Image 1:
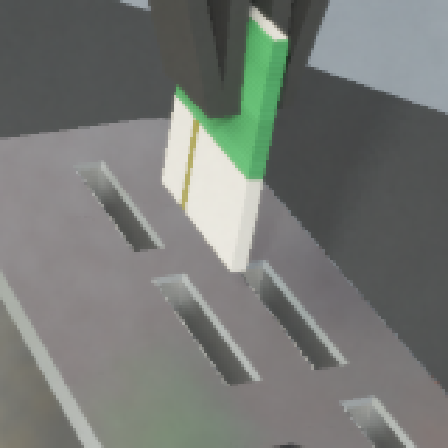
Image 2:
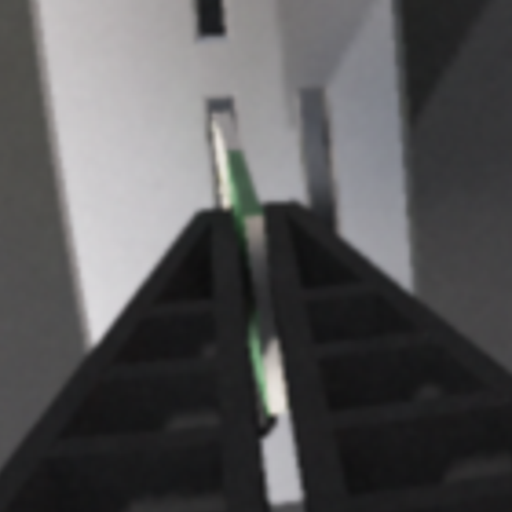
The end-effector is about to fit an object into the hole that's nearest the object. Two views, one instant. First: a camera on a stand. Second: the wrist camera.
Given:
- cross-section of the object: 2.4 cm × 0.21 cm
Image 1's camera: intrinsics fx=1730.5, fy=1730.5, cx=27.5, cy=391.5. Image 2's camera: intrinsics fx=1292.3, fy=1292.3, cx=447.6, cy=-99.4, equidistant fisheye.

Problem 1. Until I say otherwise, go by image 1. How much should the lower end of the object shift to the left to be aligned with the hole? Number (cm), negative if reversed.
-0.15
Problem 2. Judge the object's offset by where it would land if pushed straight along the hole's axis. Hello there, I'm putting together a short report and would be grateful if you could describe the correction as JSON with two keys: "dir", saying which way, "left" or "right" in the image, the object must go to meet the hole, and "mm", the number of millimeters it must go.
{"dir": "right", "mm": 1.5}
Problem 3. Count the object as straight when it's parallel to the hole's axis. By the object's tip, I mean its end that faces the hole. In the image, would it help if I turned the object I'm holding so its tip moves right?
Yes
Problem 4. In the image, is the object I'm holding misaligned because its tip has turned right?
No
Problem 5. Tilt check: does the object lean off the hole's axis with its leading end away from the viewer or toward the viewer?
Toward
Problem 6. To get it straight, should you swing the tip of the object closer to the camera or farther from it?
farther
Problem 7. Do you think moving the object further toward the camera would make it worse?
No
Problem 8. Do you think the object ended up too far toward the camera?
No
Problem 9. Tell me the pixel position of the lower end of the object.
[202, 225]
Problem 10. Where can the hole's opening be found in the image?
[204, 327]
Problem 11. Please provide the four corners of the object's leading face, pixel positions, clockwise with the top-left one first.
[162, 182], [176, 181], [245, 271], [230, 272]
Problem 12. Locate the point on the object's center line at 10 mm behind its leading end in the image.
[213, 158]
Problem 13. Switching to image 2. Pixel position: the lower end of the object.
[231, 201]
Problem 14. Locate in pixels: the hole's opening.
[229, 187]
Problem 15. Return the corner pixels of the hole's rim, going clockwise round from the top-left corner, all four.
[206, 101], [233, 98], [253, 268], [227, 271]
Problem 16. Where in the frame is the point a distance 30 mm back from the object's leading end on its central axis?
[263, 309]
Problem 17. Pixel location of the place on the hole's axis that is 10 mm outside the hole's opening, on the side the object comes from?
[232, 216]
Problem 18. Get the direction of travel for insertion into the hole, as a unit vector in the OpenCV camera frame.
[-0.19, -0.17, 0.97]
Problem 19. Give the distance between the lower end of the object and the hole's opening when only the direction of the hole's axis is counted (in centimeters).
1.39 cm
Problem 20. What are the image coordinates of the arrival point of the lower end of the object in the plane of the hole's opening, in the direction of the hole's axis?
[227, 161]
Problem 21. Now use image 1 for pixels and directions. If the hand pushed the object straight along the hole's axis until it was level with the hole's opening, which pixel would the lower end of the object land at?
[194, 311]
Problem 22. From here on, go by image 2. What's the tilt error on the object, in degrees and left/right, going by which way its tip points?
4° left
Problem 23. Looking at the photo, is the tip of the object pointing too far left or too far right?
It's pointing too far left.
